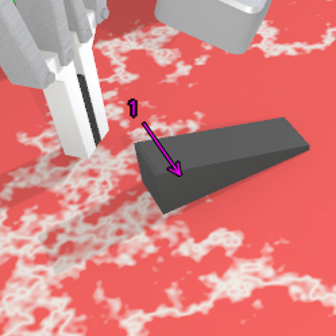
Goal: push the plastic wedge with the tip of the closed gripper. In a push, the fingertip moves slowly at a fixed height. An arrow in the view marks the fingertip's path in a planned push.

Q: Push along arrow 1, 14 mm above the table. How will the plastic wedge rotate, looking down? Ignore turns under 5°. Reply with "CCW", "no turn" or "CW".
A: CCW
